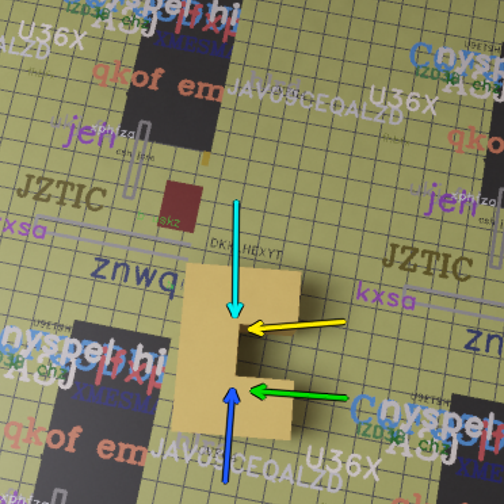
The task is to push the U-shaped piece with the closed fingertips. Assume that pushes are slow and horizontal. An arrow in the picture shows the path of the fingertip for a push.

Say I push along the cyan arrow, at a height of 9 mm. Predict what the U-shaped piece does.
It slides along with almost no turn.

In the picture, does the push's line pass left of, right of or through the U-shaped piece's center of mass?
Through it

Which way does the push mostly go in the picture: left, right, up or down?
down
